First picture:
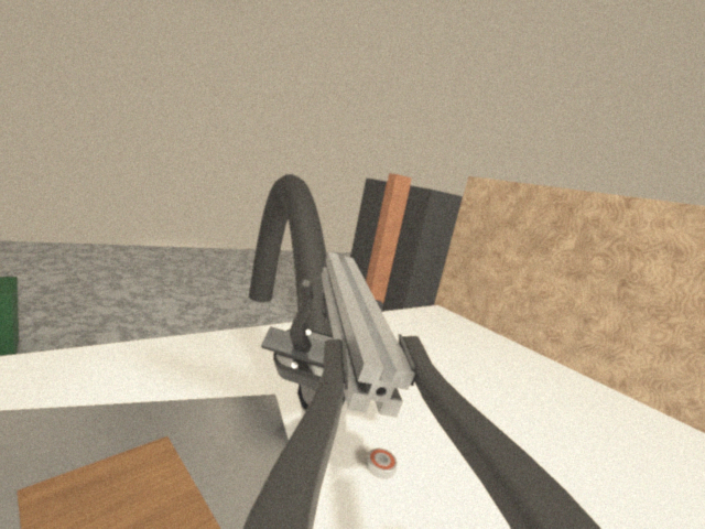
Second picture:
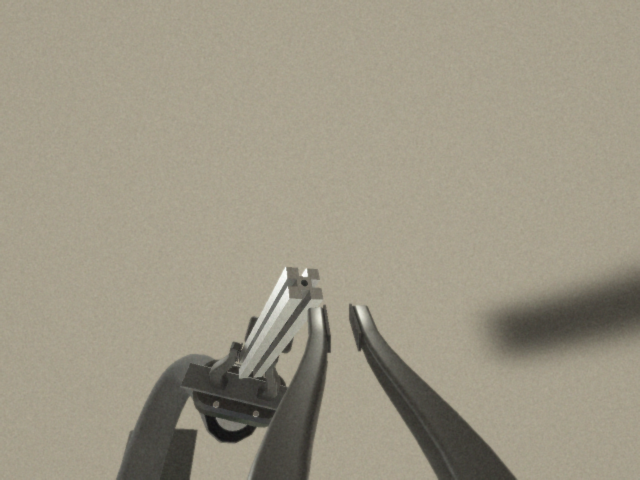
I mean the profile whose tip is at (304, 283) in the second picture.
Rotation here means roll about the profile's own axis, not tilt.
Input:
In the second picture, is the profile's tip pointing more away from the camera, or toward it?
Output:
toward
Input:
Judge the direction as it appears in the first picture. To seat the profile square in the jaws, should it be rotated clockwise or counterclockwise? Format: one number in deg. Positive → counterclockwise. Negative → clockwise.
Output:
+19
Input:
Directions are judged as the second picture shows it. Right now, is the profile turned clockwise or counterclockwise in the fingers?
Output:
counterclockwise
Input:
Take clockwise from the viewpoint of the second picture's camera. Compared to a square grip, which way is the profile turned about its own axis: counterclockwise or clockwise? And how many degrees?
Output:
19° counterclockwise
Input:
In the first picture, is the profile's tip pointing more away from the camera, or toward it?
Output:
away
